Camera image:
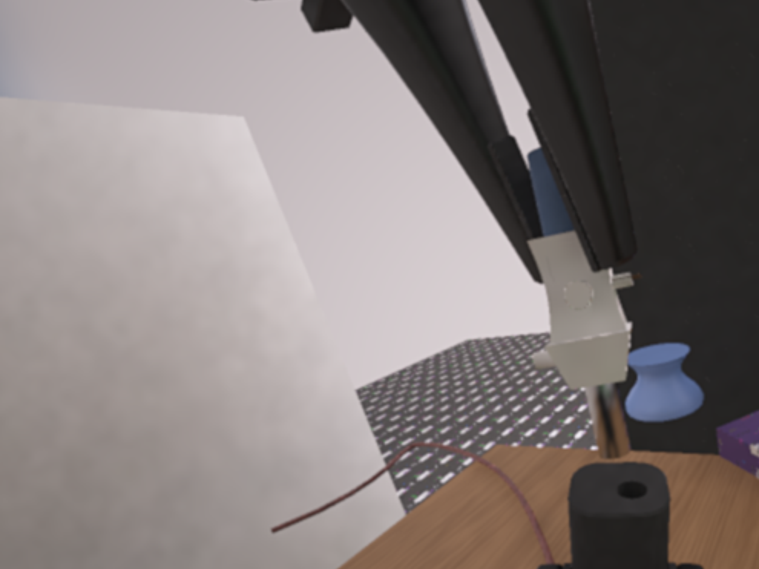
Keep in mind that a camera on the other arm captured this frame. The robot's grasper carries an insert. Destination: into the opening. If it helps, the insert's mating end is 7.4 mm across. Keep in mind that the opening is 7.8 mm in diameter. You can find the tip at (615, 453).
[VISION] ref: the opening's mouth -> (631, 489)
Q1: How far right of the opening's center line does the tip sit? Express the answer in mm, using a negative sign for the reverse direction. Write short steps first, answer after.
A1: Tip at (615, 453), opening at (631, 489)
Gap along the axis ≈ 12.3 mm
Pushed straight in, it lands at (615, 499)
Its miss has a component of 16.3 px left
Scale that way ≈ 4.15 px/mm
Offset = 16.3 / 4.15 = 3.9 mm
Answer: -3.9

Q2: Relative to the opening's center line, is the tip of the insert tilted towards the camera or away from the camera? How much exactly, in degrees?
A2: Towards, 8°

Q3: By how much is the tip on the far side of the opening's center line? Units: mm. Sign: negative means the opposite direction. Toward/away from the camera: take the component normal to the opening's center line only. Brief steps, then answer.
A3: Tip at (615, 453), opening at (631, 489)
Gap along the axis ≈ 12.3 mm
Pushed straight in, it lands at (615, 499)
Its miss has a component of 9.3 px towards the camera
Scale that way ≈ 2.36 px/mm
Offset = 9.3 / 2.36 = 3.9 mm
Answer: -3.9

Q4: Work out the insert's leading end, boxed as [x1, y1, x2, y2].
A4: [599, 446, 630, 459]

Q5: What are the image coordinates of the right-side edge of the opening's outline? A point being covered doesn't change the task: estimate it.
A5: (647, 489)

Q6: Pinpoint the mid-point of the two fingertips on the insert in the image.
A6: (582, 272)

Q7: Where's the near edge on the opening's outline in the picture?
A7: (632, 498)

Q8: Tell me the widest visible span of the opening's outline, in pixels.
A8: 32 px

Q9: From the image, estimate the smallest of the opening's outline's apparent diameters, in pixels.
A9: 18 px

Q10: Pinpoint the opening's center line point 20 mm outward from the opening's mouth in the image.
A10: (631, 415)

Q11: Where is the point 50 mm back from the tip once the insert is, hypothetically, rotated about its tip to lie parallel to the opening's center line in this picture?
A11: (611, 219)

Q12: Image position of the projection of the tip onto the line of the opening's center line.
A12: (631, 445)
